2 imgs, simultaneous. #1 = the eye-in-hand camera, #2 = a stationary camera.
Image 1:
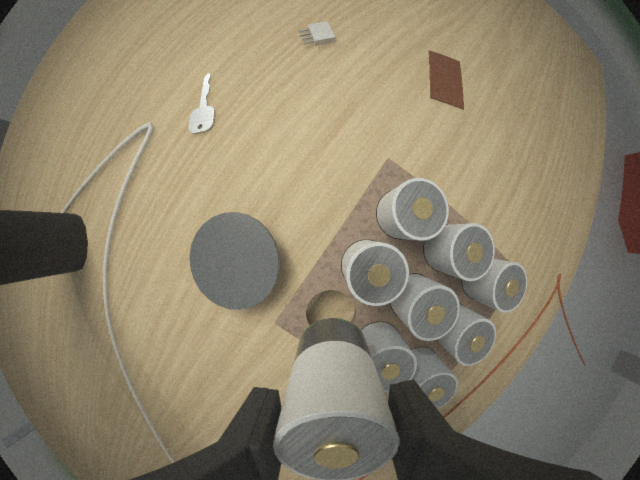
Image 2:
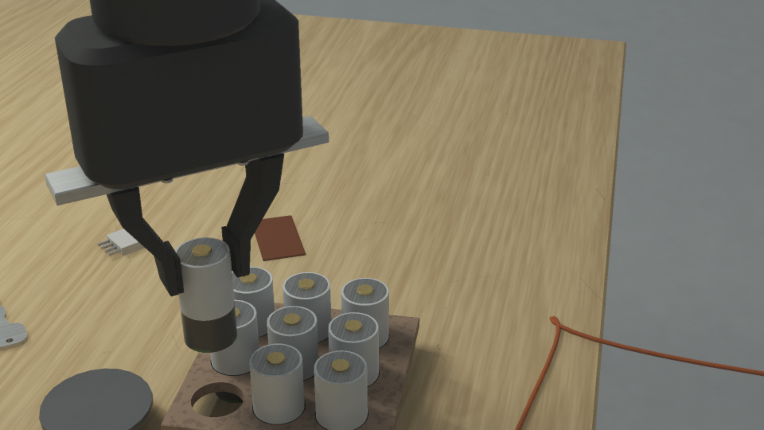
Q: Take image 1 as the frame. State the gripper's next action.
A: It's lined up and straight, so slide it straight in.
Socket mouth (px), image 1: (330, 314)
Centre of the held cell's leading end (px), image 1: (332, 348)
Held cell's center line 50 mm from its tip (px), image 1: (336, 453)
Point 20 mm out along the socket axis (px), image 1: (331, 328)
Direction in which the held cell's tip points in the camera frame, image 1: [0.03, -0.04, 1.00]
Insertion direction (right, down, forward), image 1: [0.03, -0.03, 1.00]
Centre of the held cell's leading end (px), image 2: (210, 336)
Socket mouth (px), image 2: (217, 399)
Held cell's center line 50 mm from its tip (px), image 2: (201, 251)
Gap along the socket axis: 40 mm
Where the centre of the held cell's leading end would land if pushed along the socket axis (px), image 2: (217, 399)
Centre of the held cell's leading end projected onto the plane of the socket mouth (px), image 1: (330, 314)
